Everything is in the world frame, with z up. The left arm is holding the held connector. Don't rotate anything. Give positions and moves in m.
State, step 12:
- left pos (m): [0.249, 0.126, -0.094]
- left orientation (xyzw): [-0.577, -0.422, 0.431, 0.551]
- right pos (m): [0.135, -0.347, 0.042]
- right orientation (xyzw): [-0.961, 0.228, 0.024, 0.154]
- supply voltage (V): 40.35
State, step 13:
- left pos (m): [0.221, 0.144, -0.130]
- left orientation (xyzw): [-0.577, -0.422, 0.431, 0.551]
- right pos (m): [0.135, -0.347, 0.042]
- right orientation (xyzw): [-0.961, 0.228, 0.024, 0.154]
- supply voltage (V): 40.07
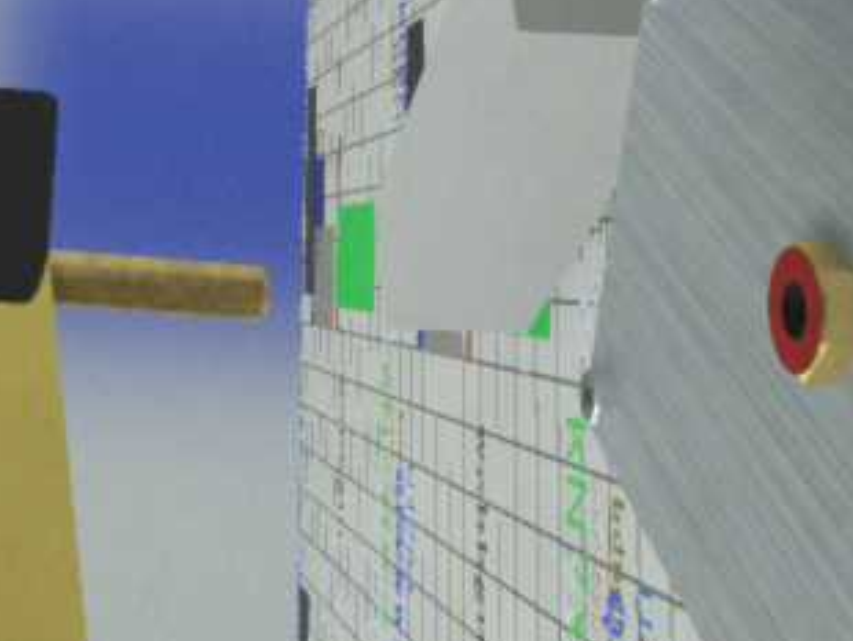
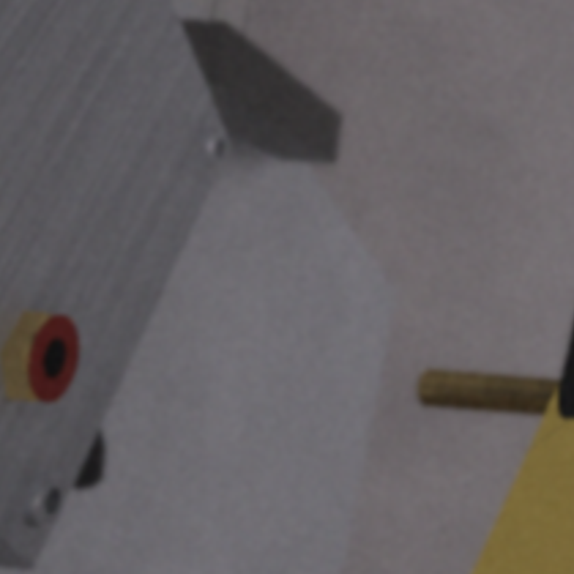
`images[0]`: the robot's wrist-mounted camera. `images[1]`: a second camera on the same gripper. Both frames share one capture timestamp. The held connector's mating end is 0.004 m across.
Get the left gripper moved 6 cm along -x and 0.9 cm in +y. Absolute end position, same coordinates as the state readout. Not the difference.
[0.161, 0.153, -0.130]
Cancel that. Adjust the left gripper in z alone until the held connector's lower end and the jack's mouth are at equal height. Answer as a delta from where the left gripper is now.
[0.000, 0.000, -0.039]
